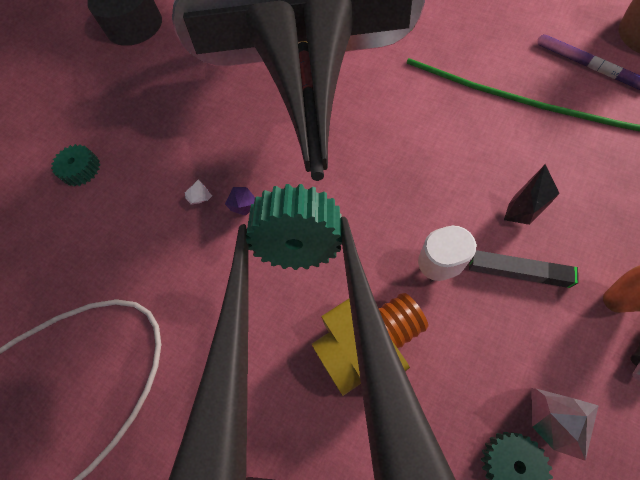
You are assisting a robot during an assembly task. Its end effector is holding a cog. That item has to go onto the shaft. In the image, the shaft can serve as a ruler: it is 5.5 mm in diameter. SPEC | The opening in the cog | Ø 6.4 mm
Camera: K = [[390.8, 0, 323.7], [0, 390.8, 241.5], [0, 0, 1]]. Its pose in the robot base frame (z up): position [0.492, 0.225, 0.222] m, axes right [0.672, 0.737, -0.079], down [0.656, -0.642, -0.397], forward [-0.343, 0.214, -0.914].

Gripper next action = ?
Tilt the cog's rear end 5.5° to the right and 2.3° further from the camera, pivoting on its leading end. Shift the cog 10 mm to the right and 6 mm further from the camera. Then slide it straight on.
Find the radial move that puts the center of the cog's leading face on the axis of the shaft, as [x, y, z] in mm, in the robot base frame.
[6.6, 7.0, -6.9]
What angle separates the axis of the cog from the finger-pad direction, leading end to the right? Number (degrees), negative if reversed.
5.5
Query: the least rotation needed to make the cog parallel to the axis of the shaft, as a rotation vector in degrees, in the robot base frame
[1, 3, 5]
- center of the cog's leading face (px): (295, 215)
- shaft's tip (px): (317, 176)
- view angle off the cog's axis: 50.3°
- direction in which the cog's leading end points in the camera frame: [0.00, -0.81, 0.59]
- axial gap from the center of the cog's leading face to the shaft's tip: 25 mm
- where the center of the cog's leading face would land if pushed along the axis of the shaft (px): (292, 167)
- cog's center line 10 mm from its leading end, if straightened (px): (297, 237)
